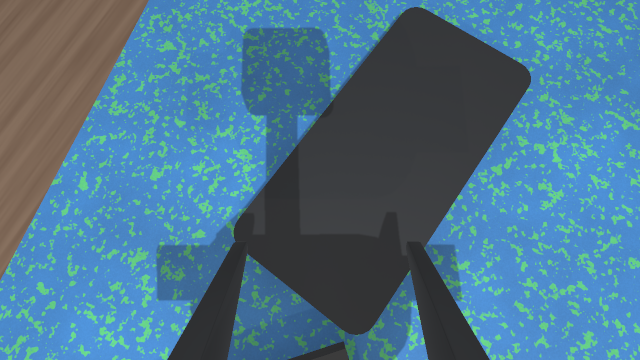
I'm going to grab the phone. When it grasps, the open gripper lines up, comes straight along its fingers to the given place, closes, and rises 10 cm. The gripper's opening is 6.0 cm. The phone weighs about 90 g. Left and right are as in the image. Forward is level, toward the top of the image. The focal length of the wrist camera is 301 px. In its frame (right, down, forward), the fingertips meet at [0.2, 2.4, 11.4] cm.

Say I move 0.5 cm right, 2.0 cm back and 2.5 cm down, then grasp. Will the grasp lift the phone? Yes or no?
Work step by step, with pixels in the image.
Open fingertips: [271, 291] and [406, 291]
Their height above the table: 0.8 cm
Way in: clear.
The fingers overlap it by 0.5 cm from their tips.
They meet a corner or a slope.
That's too steep for friction to hold.
Answer: No

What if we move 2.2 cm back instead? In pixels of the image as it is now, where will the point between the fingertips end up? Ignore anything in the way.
[326, 306]

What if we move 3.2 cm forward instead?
[326, 164]

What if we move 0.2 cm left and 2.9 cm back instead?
[319, 326]
